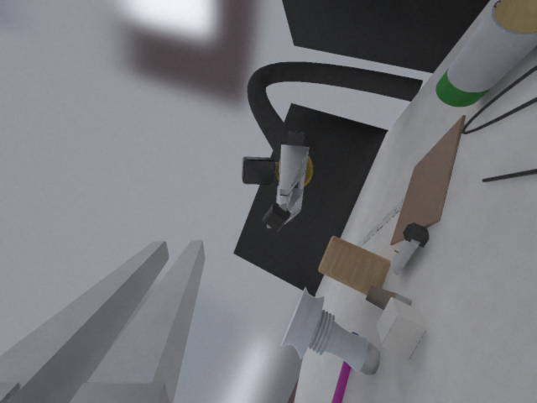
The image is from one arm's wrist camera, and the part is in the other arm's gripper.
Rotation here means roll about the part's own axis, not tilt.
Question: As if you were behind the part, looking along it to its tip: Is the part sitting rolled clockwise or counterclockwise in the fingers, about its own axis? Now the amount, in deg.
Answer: Counterclockwise, 30°
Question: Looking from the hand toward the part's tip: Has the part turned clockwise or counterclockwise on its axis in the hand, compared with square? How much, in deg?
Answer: Counterclockwise, 30°
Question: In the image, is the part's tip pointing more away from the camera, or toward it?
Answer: Toward
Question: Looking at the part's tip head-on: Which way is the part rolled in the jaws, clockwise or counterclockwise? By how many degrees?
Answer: Clockwise, 30°
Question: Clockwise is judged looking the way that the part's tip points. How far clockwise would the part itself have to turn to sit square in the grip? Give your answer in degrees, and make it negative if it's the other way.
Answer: 30
